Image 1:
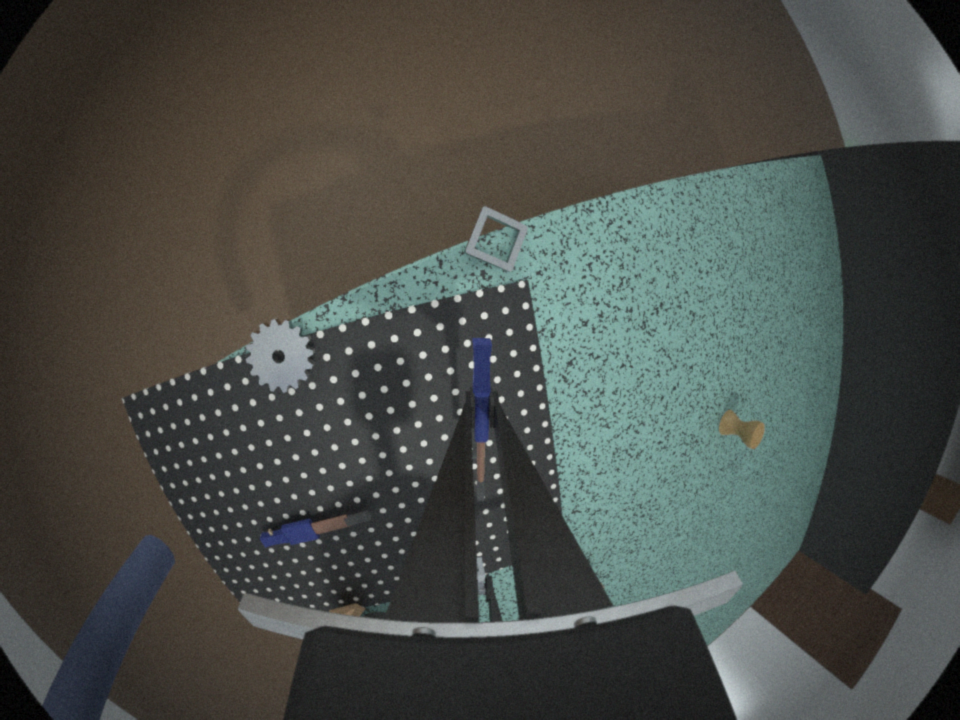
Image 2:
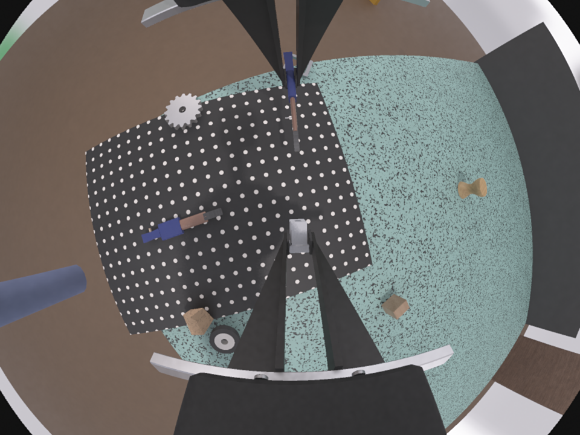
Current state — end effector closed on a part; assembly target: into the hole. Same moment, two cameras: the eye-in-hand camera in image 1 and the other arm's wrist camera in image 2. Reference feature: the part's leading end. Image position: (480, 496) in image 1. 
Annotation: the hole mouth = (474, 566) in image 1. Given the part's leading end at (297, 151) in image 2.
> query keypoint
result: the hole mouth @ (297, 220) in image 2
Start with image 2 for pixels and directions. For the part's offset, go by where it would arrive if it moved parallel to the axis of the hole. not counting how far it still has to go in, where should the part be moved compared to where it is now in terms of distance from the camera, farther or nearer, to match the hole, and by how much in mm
nearer, 10.5 mm
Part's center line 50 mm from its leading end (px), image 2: (292, 96)

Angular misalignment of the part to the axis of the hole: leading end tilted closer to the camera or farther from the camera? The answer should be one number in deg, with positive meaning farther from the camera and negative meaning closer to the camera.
3

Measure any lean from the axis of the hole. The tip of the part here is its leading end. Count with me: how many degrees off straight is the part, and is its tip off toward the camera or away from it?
3 degrees, away from the camera.

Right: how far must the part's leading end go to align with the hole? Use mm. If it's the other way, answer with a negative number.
-0.8

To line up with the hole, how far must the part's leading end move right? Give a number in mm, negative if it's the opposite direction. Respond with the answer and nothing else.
-0.8

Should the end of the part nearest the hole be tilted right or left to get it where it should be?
left

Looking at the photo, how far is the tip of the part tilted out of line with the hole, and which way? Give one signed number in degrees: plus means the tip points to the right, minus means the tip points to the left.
3°
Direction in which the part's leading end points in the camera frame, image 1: [-0.01, 0.92, 0.39]
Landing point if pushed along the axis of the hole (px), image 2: (298, 218)
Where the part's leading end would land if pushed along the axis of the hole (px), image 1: (475, 554)
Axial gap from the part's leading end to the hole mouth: 56.9 mm
